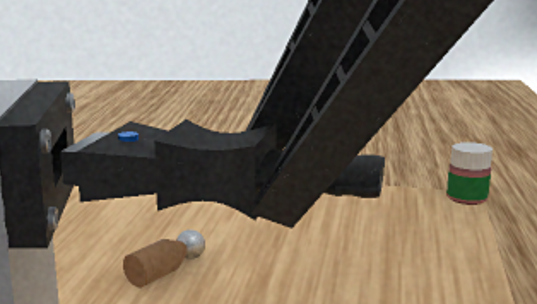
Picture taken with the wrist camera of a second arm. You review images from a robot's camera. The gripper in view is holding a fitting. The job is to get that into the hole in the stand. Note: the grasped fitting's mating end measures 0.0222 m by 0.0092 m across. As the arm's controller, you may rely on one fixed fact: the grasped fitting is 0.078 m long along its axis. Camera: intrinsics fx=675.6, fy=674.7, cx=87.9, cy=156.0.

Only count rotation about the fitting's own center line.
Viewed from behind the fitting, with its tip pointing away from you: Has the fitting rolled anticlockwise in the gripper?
No
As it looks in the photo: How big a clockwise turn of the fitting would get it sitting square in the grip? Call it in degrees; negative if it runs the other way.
-18
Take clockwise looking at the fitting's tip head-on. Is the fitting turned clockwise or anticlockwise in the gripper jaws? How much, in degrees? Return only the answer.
Anticlockwise, 18°
